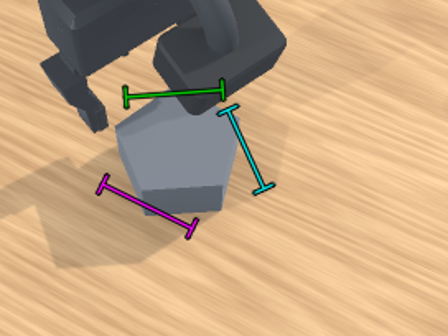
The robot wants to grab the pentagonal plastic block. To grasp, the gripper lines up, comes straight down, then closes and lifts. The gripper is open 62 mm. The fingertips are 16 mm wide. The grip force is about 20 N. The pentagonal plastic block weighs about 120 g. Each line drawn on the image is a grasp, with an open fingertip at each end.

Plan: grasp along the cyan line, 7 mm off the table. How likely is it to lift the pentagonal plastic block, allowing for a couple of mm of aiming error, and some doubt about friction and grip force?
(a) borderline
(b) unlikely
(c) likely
b
